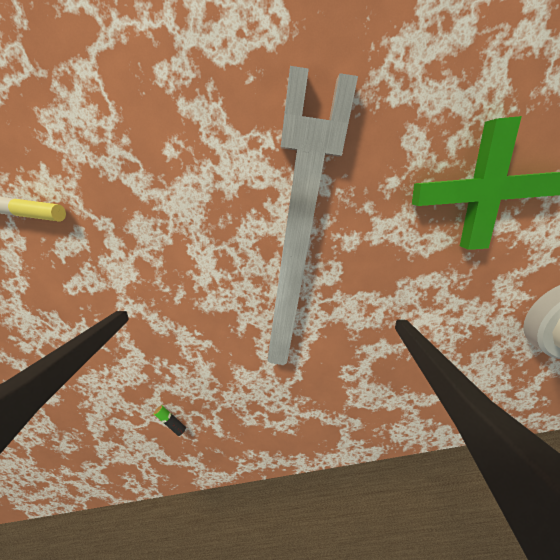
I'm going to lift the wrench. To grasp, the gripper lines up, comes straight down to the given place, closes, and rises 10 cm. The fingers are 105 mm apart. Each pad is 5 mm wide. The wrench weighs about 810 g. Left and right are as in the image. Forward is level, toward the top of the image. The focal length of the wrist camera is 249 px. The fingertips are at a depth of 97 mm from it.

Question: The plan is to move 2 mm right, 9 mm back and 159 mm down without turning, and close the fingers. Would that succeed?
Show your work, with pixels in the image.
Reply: Open fingertips: (227, 240) and (332, 243)
Their height above the table: 5 mm
Way in: clear.
The fingers overlap it by 9 mm from their tips.
Width at the pads: 24 mm
Once gripped, the pads press on it about 10° from head-on.
Weight: about 810 g
Center of mass: (297, 235), 8 mm horizontally from the middle of where it's gripped
The pads can hold that.
Answer: Yes.
